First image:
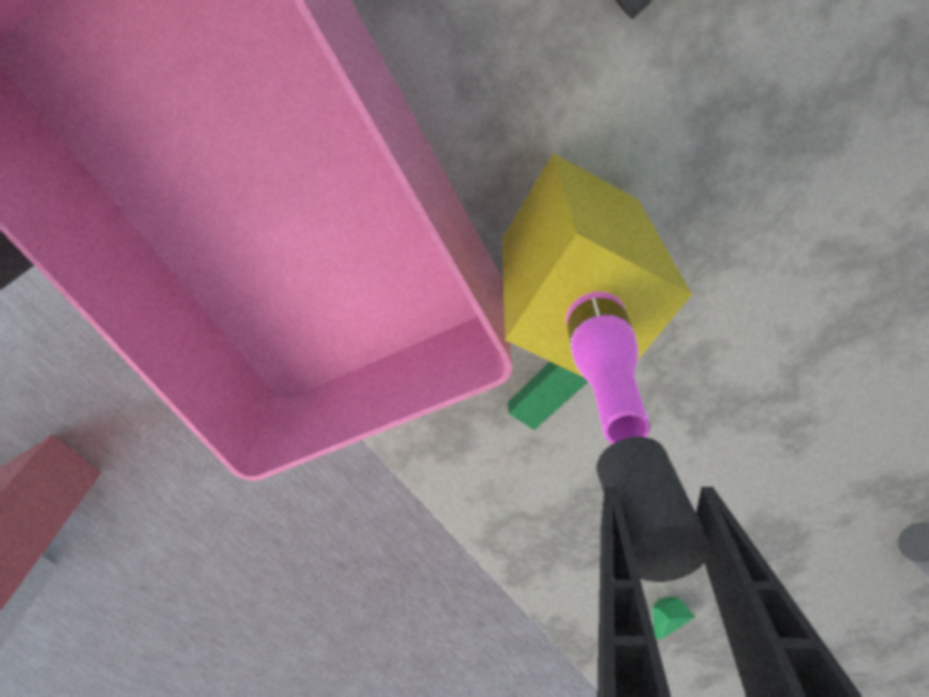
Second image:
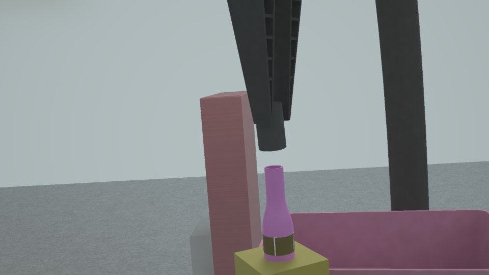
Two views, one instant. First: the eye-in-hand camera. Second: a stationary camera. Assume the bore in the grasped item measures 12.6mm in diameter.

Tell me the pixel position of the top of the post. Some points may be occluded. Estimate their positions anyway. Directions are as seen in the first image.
(626, 430)
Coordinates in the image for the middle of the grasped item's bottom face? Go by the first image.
(631, 462)
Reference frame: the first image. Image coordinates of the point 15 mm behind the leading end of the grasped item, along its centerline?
(649, 509)
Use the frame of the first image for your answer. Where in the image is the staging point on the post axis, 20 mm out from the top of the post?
(642, 486)
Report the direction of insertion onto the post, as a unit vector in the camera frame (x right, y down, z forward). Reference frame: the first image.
[0.05, -0.55, 0.84]
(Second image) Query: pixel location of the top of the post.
(273, 166)
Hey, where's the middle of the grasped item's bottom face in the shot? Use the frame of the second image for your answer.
(272, 148)
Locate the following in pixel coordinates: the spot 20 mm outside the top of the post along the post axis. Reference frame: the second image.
(271, 135)
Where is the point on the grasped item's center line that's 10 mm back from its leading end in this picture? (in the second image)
(270, 132)
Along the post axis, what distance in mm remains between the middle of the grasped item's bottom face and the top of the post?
11.7 mm
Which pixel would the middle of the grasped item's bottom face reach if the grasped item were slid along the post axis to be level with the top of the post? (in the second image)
(273, 166)
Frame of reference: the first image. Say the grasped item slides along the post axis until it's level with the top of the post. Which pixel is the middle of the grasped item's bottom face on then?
(623, 431)
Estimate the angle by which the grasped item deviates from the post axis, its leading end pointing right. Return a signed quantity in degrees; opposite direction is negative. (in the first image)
-5
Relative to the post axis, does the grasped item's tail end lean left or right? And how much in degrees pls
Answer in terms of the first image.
5° right
